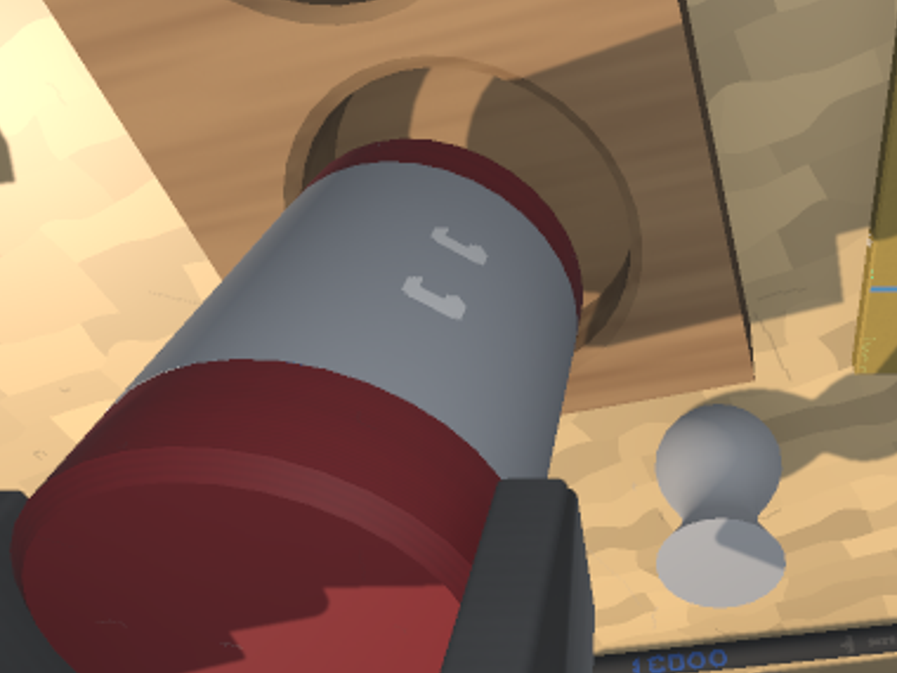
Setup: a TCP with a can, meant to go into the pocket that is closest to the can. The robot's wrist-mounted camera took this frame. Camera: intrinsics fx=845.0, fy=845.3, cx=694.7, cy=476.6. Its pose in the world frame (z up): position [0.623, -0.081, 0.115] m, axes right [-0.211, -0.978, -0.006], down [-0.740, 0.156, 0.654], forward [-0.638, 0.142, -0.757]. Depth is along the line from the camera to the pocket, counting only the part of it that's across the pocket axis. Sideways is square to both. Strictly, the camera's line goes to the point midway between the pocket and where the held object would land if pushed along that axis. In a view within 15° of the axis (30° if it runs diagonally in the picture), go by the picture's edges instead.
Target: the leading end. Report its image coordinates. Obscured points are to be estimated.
[443, 277]
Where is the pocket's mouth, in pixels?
[467, 245]
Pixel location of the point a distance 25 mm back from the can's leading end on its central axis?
[401, 364]
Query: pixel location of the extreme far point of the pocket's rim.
[411, 361]
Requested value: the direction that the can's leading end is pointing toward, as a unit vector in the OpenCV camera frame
[0.01, -0.66, 0.76]
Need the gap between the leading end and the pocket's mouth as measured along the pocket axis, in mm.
5.8
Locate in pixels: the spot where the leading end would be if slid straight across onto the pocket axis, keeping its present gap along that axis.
[459, 261]
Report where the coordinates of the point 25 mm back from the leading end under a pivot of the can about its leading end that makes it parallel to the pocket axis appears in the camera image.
[400, 364]
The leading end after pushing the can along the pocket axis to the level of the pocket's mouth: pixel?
[451, 260]
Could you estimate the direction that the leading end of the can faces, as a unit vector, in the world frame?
[0.00, 0.00, -1.00]
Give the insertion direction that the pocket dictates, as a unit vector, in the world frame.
[0.00, 0.00, -1.00]
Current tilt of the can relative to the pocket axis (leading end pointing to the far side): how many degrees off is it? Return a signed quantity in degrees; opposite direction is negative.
0
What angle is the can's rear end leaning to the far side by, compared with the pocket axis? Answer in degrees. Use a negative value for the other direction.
0
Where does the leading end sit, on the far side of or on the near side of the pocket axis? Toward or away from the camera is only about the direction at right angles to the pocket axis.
Far side
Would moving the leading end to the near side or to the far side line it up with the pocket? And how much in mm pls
3.8 mm to the near side
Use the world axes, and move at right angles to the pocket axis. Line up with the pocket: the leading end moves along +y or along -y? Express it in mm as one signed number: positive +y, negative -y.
-3.5
